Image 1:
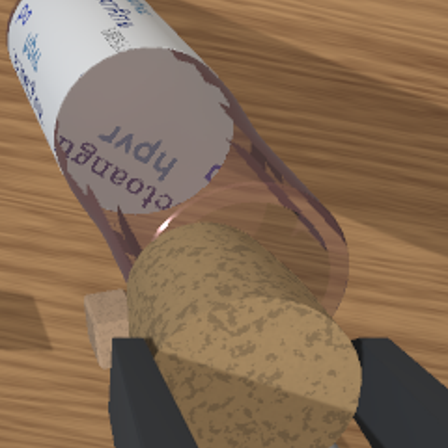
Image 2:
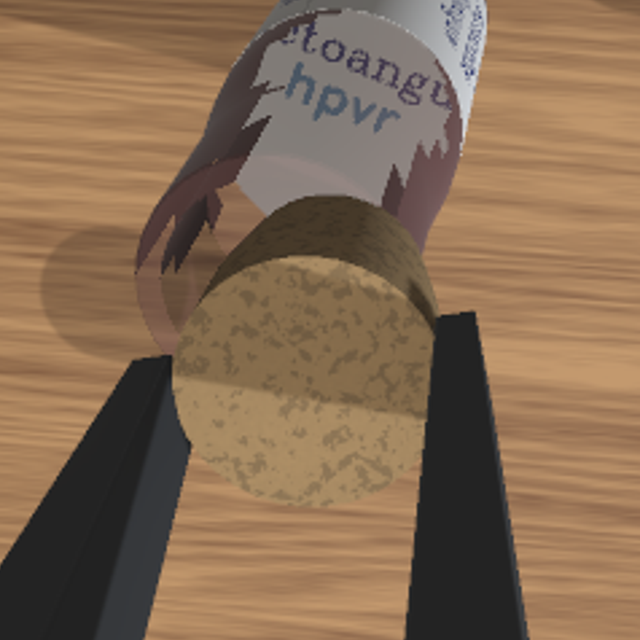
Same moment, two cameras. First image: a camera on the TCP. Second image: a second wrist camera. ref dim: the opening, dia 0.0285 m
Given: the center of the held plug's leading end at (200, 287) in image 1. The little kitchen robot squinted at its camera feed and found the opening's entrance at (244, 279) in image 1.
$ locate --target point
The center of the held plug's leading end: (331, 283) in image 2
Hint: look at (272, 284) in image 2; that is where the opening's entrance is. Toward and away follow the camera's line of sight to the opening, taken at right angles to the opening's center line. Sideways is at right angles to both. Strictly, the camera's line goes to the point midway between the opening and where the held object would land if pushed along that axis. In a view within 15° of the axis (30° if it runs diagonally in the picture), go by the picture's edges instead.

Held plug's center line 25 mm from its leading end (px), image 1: (247, 382)
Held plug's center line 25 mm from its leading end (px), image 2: (310, 374)
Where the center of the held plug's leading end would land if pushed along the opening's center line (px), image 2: (334, 276)
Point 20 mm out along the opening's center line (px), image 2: (240, 355)
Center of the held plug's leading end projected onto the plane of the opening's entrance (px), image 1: (196, 281)
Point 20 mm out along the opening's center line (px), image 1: (292, 351)
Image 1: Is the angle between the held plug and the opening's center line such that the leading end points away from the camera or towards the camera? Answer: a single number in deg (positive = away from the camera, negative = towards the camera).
+1.7
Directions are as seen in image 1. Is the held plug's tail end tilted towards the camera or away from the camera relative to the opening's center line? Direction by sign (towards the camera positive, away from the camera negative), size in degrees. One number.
+1.7
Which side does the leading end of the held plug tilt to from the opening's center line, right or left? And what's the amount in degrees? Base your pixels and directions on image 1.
Right, 2.5°
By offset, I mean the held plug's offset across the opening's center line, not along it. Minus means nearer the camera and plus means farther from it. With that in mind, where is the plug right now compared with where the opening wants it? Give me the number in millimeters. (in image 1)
-4.4 mm
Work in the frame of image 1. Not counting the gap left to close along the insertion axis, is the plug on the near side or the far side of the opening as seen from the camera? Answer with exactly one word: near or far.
near
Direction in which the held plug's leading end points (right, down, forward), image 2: [0.00, -0.24, 0.97]
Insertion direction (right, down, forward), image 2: [0.06, -0.25, 0.97]
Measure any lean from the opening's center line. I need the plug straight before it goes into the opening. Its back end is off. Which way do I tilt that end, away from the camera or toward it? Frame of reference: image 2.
Away from the camera.
